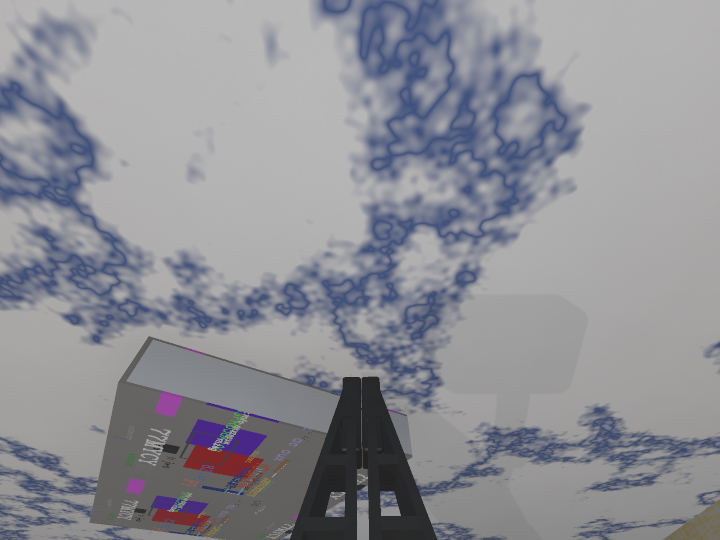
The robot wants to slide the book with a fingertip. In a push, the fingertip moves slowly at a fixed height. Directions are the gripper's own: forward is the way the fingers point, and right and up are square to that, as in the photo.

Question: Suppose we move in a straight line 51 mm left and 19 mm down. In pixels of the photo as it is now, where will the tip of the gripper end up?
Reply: [249, 412]

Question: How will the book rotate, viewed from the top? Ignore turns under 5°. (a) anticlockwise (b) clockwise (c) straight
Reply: a
